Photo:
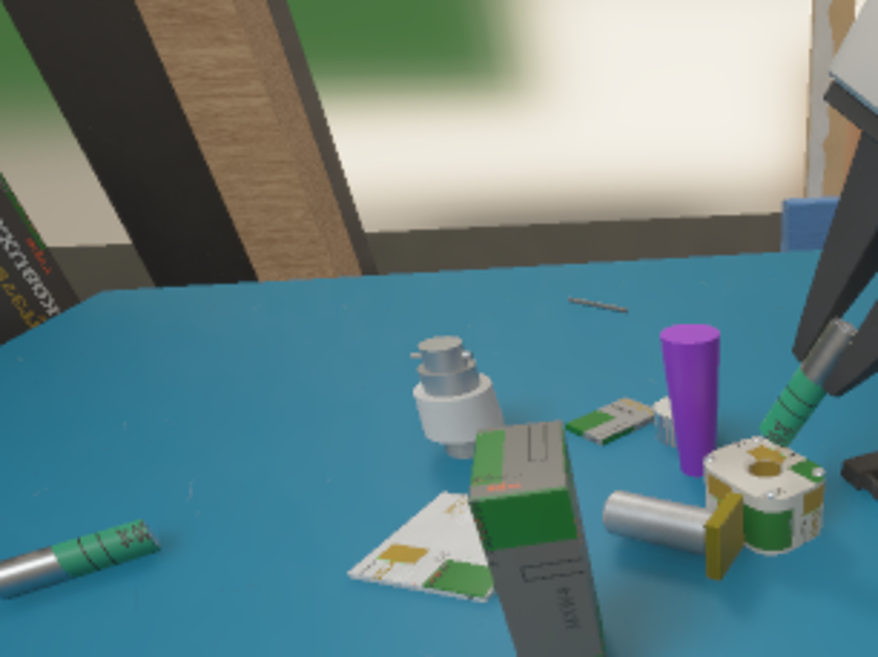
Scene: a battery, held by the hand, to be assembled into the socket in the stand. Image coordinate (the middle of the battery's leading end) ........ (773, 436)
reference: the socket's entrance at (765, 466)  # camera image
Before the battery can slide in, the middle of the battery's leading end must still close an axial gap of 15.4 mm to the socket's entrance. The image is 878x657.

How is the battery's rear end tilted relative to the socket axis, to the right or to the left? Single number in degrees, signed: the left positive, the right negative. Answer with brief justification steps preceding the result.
Leading end at (773, 436)
50 mm back along its center line: (849, 328)
If it were straight, that would be at (776, 306)
The difference has a component of 74.0 px to the right
At about 2.8 px/mm, that's 74.0 / 2.8 = 26.4 mm
Its rear end leans asin(26.4 / 50) = 32° that way, so its leading end points to the left
So: -32

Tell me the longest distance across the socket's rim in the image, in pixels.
37

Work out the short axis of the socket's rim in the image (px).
18

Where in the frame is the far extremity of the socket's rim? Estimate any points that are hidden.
(765, 457)

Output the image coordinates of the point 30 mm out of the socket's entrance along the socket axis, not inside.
(766, 398)

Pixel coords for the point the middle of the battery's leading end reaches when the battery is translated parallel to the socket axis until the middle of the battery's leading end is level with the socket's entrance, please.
(773, 470)

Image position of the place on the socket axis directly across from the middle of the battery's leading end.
(765, 432)
